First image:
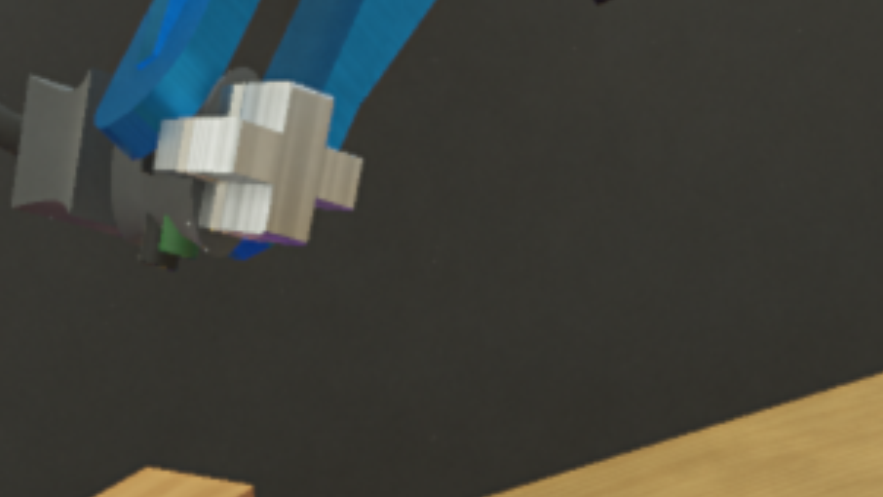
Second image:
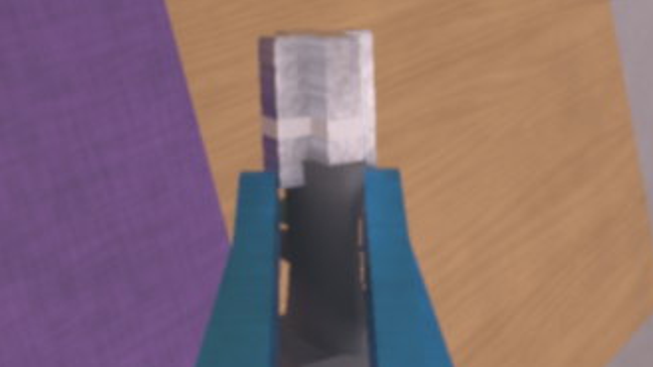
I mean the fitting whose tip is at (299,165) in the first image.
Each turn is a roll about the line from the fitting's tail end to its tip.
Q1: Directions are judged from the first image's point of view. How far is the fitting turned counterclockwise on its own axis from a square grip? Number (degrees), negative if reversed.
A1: 28
